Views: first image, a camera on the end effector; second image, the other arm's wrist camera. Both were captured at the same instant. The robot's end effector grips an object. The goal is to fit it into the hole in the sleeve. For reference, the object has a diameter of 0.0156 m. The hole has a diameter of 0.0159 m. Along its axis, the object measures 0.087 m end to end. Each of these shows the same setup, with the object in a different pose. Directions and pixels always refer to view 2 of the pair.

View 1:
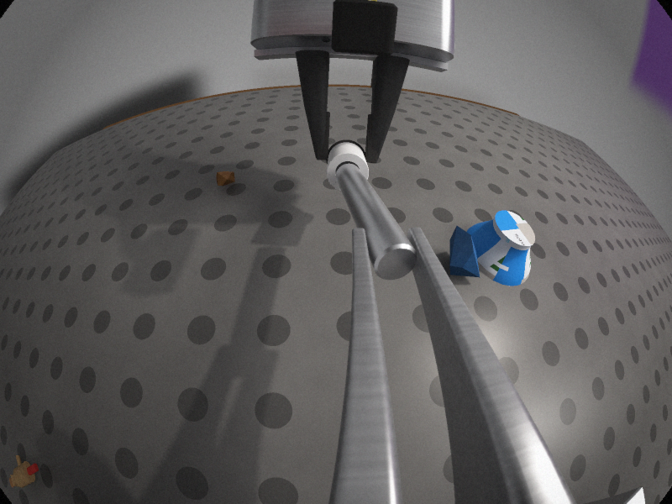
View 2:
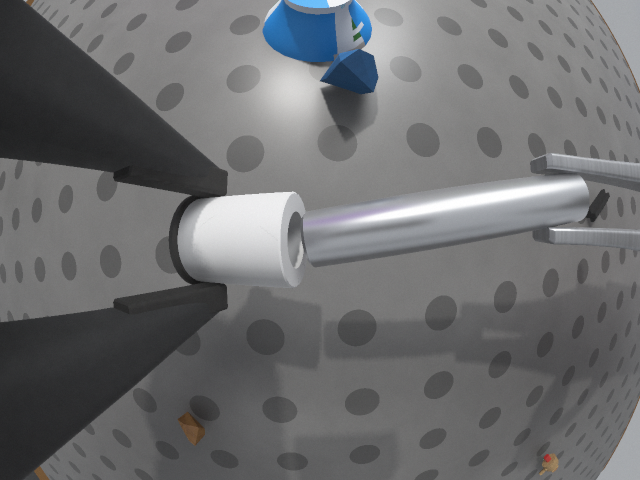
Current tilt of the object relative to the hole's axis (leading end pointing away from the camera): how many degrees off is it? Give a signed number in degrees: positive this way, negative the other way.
0
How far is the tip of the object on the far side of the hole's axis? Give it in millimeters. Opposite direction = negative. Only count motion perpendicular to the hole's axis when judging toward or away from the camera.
0
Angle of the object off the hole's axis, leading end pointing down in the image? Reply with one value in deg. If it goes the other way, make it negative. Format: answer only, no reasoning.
9
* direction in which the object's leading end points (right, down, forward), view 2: [-0.97, 0.16, 0.21]

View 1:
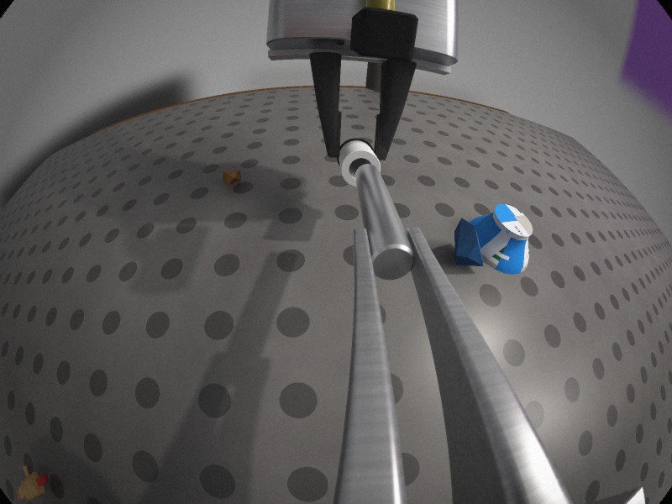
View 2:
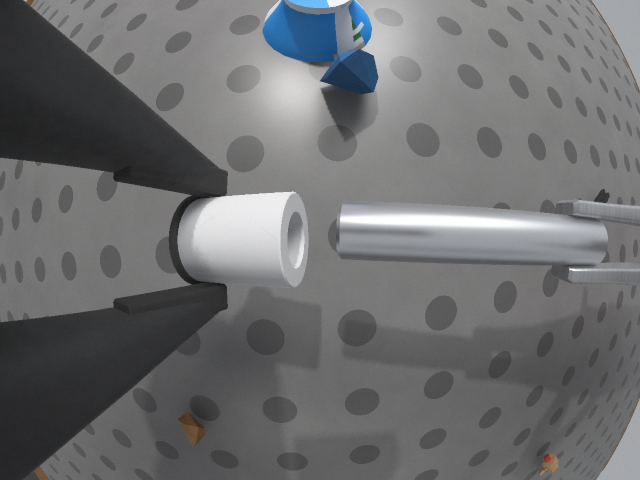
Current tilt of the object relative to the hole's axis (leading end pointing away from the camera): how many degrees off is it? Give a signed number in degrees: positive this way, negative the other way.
0
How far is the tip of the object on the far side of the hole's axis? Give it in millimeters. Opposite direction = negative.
0
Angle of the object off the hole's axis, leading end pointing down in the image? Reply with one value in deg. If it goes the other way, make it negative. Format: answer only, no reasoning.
-2
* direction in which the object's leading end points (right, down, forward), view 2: [-0.98, -0.04, 0.20]

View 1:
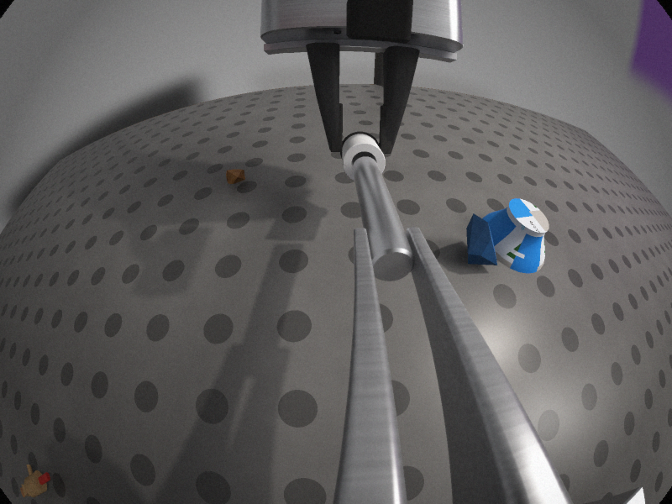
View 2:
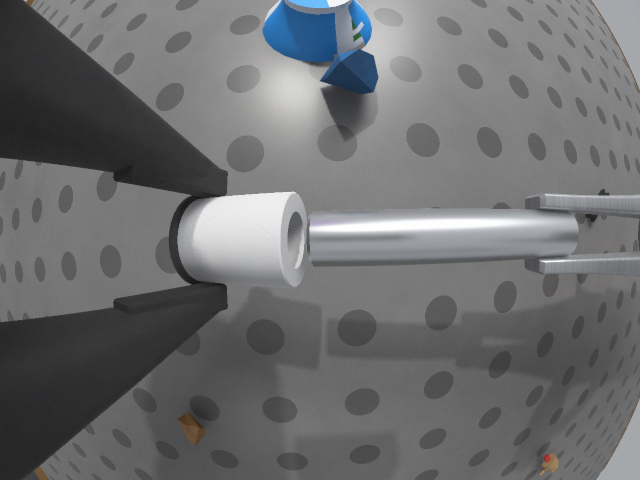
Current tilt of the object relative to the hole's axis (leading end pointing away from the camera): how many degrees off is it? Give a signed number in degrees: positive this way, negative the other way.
-4
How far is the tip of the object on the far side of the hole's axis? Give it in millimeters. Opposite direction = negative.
2
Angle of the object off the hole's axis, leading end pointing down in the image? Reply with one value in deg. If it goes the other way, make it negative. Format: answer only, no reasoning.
1
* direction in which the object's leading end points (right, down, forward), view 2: [-0.99, 0.02, 0.14]

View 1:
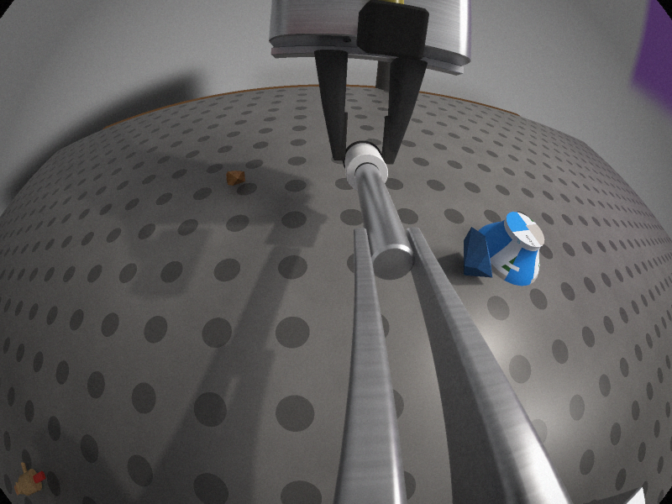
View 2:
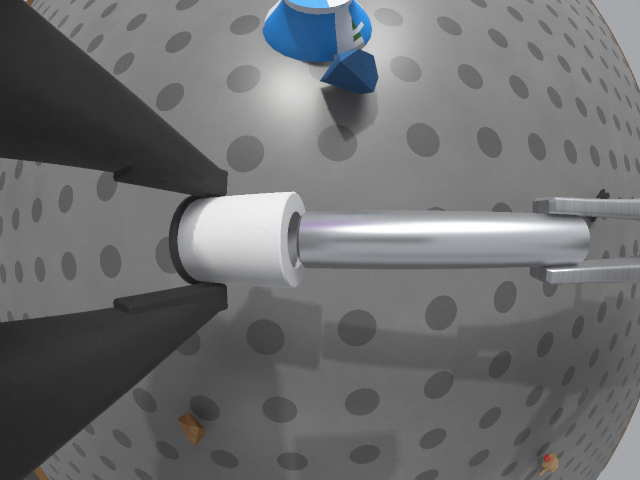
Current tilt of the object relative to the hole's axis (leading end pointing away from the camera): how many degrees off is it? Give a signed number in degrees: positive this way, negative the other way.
0
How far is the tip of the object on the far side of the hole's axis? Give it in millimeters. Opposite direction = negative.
0
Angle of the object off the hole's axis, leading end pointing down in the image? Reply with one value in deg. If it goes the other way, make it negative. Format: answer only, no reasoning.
0
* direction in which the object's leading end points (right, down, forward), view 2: [-0.98, 0.00, 0.21]

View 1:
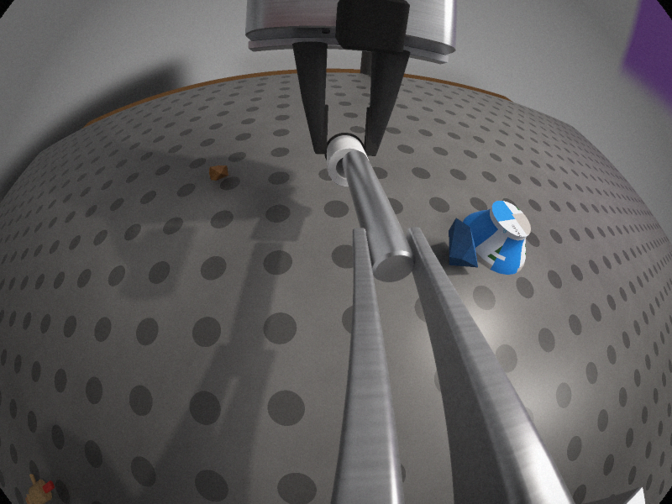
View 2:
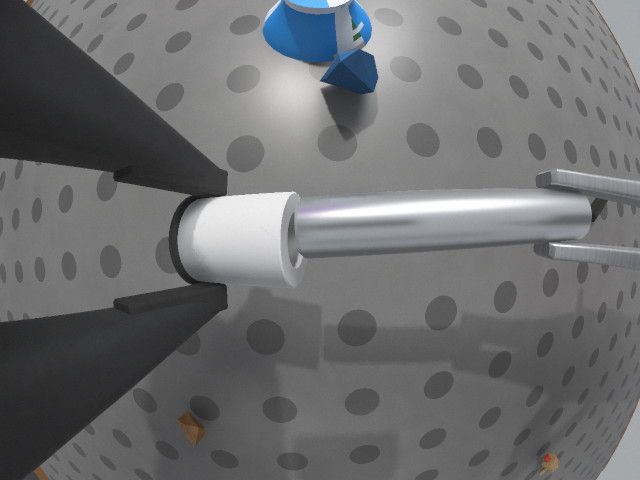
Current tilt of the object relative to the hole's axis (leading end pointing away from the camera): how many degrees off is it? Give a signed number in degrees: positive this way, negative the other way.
-4
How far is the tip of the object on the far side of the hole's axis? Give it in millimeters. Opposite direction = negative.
-6
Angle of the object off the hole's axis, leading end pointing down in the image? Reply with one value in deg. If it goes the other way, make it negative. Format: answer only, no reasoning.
3
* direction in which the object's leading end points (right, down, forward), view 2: [-0.99, 0.06, 0.15]

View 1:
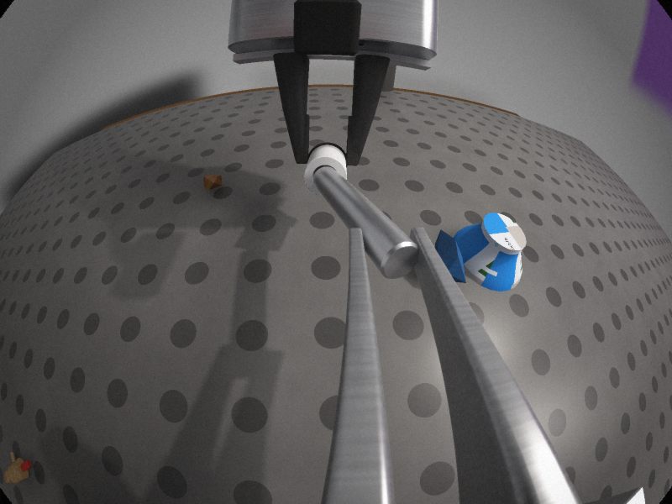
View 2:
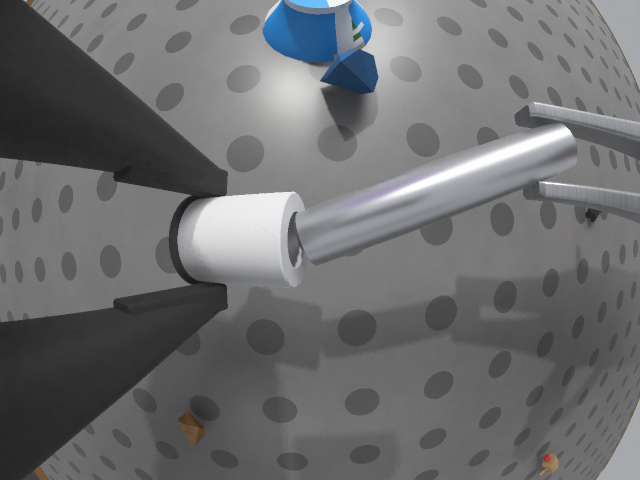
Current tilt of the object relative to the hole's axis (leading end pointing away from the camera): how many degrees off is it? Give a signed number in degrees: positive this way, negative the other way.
2
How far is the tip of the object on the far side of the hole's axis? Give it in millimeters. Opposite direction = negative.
0
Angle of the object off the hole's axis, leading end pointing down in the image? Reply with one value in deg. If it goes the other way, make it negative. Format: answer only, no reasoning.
20
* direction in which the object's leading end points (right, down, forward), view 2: [-0.92, 0.34, 0.22]
